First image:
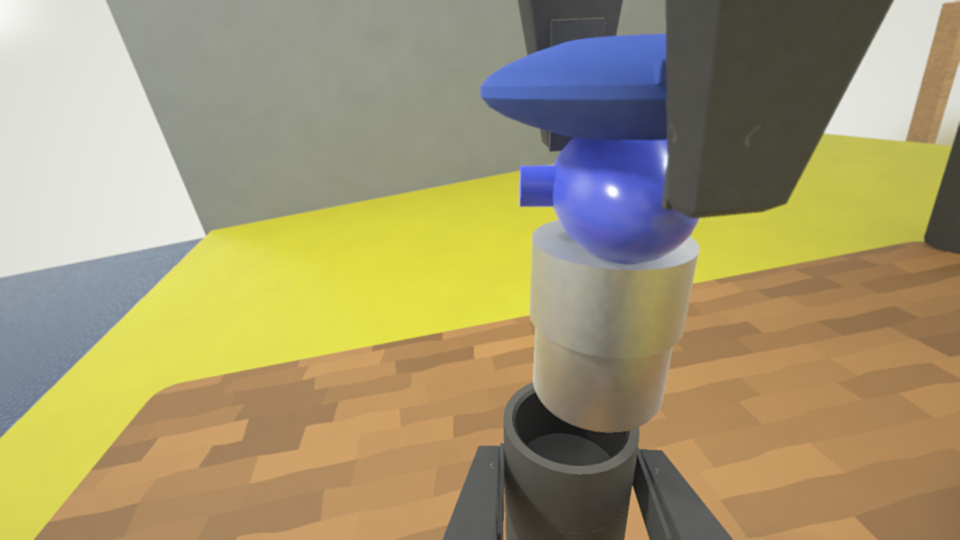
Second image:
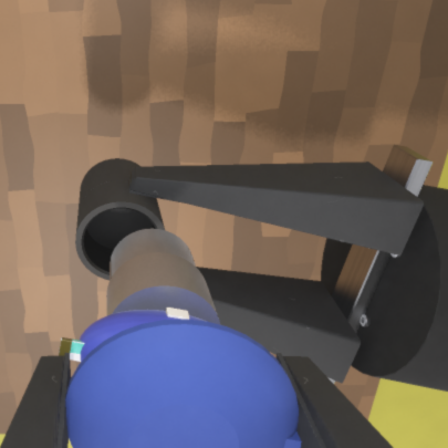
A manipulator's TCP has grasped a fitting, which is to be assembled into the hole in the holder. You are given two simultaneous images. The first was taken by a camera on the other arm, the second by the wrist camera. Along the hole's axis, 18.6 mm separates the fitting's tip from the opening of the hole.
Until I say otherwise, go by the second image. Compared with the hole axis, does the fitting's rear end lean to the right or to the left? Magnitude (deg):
0°
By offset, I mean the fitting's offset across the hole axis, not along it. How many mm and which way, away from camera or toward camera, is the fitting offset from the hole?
1.1 mm toward the camera.
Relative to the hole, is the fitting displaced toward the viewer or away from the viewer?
Toward the viewer
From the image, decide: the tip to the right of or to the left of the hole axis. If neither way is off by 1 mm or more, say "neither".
Right
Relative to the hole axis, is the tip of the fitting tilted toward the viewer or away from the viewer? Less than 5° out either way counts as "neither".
neither
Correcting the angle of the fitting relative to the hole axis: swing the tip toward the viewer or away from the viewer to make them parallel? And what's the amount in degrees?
Toward, 1°
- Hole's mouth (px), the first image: (569, 419)
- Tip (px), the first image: (595, 388)
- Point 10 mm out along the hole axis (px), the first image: (571, 390)
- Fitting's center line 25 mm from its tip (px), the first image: (605, 297)
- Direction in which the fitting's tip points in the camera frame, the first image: [0.02, 0.92, 0.39]
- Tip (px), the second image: (151, 263)
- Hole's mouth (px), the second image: (120, 243)
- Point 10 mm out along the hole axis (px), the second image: (122, 256)
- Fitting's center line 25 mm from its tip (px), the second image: (158, 305)
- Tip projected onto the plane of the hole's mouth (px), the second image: (146, 238)
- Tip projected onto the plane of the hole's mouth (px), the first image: (590, 445)
